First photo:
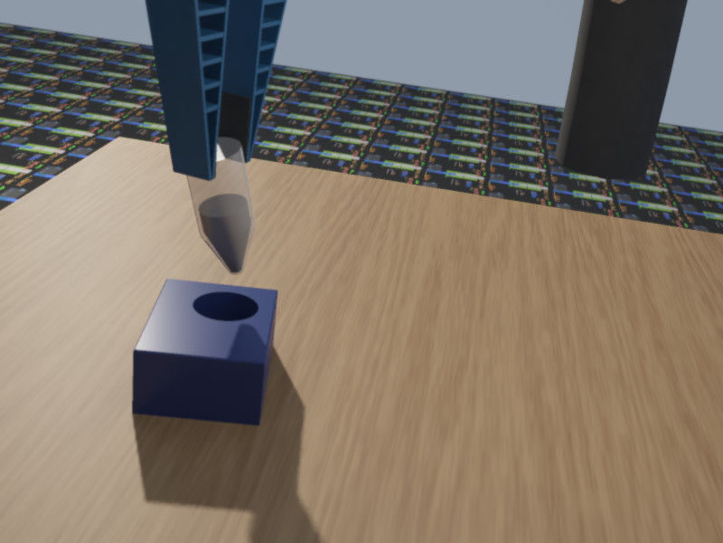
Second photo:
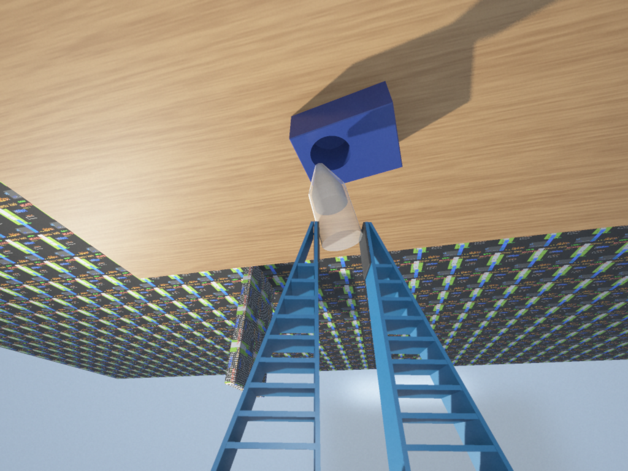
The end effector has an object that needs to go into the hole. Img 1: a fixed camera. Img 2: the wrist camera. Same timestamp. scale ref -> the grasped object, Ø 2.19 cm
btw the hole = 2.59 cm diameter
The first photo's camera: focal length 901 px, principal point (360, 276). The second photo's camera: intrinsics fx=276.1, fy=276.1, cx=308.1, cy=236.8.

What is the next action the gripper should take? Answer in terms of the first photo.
Swing the object's back end 13° right and 8° away from the camera, pivoting on its tip. Move the object 3.3 mm left and 6.5 mm toward the camera. Then slide it straight in.
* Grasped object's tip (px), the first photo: (236, 271)
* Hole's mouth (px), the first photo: (225, 306)
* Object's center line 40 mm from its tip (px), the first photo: (217, 181)
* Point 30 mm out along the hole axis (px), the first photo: (230, 235)
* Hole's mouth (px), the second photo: (330, 154)
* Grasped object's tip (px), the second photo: (319, 166)
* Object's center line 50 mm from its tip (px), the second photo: (341, 236)
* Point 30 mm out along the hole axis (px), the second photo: (332, 186)
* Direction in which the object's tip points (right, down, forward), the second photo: [-0.21, -0.86, 0.48]
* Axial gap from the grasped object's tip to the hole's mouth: 12.4 mm
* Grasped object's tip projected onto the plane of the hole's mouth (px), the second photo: (319, 154)
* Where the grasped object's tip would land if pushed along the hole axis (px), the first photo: (234, 299)
